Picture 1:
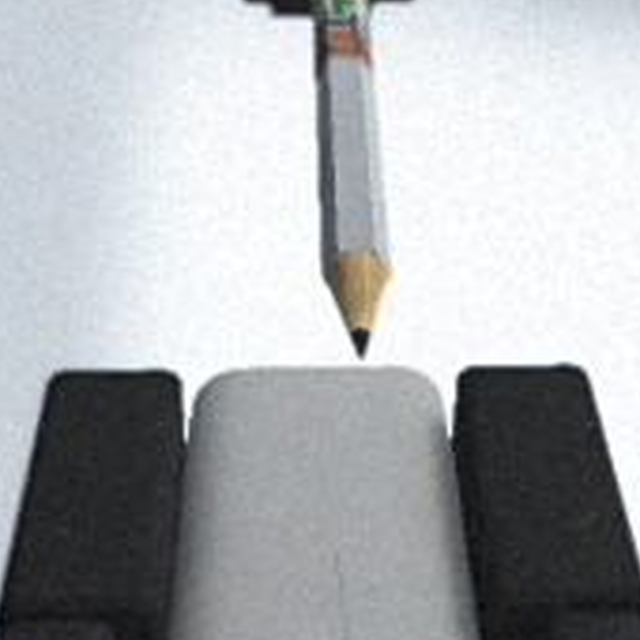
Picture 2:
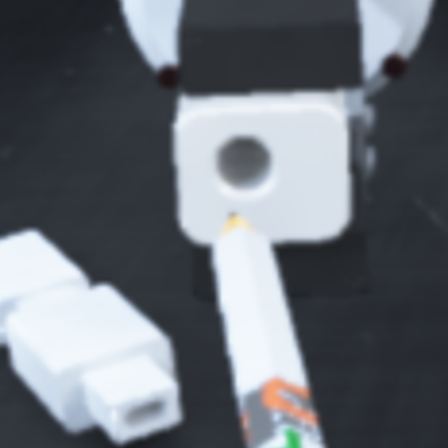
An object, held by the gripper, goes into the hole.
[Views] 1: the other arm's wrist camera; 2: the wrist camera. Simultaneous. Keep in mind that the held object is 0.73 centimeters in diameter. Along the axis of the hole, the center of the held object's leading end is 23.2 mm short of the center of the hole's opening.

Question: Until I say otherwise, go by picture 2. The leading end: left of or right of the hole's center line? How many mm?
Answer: left, 1.2 mm

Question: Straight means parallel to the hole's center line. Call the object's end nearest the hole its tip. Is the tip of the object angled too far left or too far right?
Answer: Too far left

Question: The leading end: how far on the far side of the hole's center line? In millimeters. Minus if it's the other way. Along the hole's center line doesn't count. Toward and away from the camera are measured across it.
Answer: -2.7
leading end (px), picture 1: (361, 359)
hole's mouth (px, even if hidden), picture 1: (337, 514)
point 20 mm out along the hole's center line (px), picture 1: (332, 371)
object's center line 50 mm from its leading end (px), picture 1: (344, 79)
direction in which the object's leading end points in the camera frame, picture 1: [0.03, 0.40, -0.92]
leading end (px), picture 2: (232, 214)
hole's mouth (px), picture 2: (244, 167)
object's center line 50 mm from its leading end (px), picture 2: (276, 411)
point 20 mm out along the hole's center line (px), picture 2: (241, 225)
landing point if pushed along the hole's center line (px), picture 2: (237, 148)
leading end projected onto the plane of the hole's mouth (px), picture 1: (372, 523)

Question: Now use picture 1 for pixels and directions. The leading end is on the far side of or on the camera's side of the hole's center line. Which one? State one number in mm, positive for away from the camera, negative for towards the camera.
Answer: 1.0

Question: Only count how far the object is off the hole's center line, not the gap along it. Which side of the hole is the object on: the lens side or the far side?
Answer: the far side
